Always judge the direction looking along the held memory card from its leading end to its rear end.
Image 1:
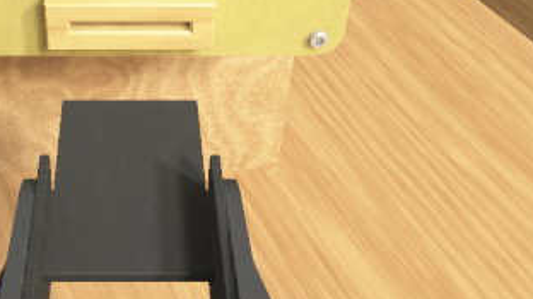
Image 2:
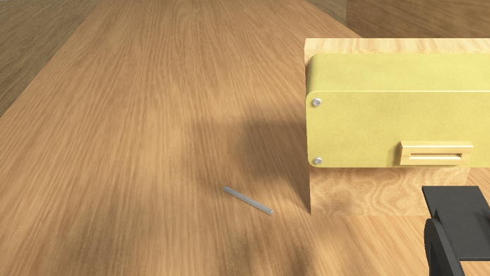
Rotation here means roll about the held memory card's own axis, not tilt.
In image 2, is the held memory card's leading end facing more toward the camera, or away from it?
Away
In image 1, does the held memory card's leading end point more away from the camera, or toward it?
Away
